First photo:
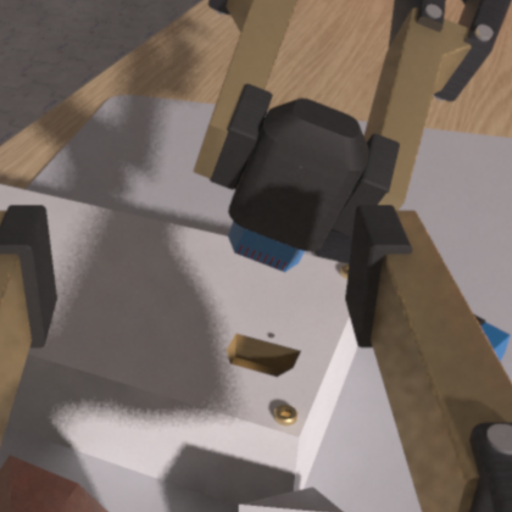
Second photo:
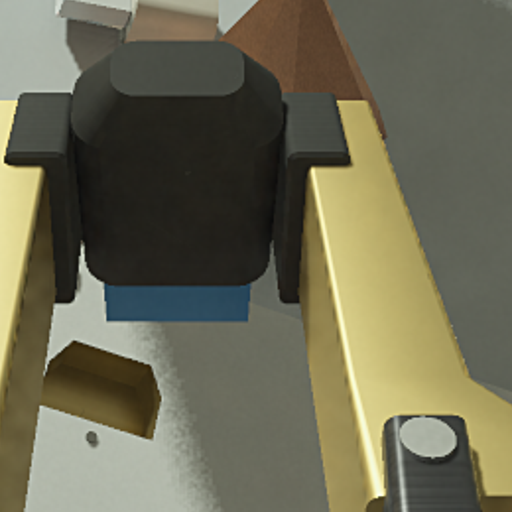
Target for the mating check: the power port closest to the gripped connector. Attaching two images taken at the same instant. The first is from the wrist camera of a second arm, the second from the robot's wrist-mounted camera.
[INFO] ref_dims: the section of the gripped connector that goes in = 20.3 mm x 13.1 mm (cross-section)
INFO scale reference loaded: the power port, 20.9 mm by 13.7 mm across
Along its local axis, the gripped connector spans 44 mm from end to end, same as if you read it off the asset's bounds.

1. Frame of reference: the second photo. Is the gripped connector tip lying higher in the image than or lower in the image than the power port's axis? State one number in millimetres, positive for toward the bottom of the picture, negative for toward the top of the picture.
0

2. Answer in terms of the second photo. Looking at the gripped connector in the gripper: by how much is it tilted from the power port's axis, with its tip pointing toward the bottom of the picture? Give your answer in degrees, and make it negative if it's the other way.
7

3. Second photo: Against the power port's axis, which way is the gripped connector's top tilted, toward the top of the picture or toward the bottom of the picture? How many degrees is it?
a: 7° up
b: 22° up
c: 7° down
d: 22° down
a

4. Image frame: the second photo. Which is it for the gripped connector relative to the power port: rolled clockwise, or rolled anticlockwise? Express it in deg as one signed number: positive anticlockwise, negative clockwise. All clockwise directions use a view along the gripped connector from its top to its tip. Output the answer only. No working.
10

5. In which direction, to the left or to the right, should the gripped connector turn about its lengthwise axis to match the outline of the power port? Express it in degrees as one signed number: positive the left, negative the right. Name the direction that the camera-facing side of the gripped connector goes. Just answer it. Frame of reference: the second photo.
10

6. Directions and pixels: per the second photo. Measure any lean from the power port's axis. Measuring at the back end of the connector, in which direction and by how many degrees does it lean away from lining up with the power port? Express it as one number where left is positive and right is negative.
+18°

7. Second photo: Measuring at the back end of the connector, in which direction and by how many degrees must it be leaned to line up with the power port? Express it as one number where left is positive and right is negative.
-18°
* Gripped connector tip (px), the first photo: [263, 247]
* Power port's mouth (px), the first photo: [260, 355]
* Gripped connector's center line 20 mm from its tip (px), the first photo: [289, 193]
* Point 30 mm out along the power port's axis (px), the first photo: [266, 274]
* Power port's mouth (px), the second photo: [103, 386]
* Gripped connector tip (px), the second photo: [177, 286]
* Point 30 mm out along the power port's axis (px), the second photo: [153, 309]
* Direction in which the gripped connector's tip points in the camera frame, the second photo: [0.00, 0.66, 0.75]
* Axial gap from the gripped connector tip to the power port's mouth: 38 mm
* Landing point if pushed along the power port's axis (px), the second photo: [110, 389]
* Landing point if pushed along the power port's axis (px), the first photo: [257, 354]

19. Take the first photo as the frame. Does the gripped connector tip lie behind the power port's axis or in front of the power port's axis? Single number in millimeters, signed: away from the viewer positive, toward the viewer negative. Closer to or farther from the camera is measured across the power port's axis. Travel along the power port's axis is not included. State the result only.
0

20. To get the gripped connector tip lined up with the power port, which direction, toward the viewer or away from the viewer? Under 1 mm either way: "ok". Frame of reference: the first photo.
ok
